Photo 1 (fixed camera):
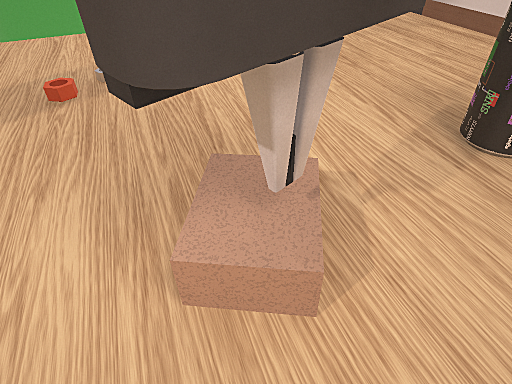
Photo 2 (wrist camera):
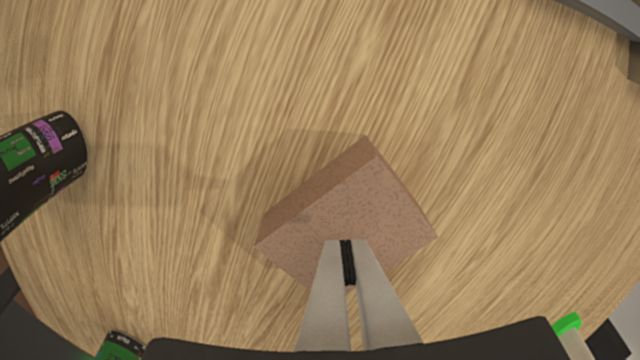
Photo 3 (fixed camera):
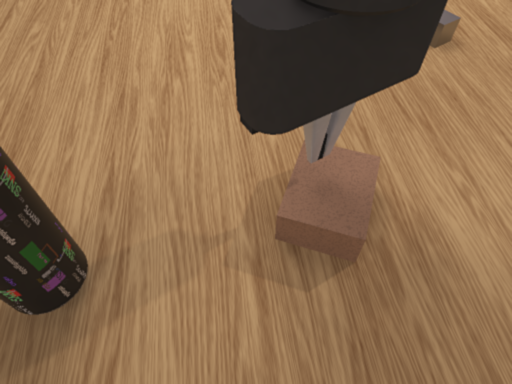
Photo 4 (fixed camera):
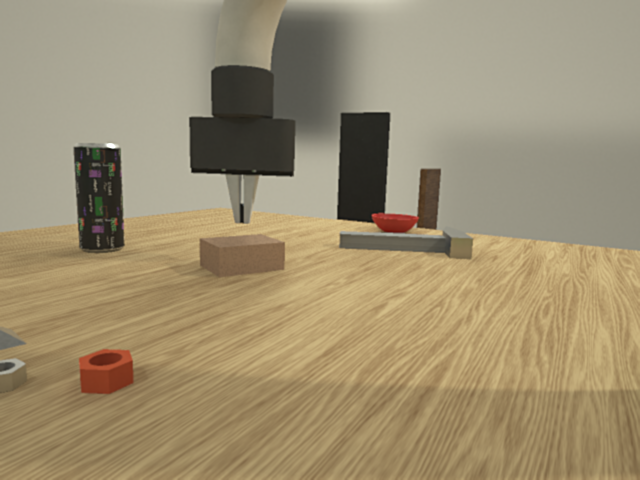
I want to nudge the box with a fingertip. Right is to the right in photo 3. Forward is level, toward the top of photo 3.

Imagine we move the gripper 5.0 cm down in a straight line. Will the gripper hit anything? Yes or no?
Yes
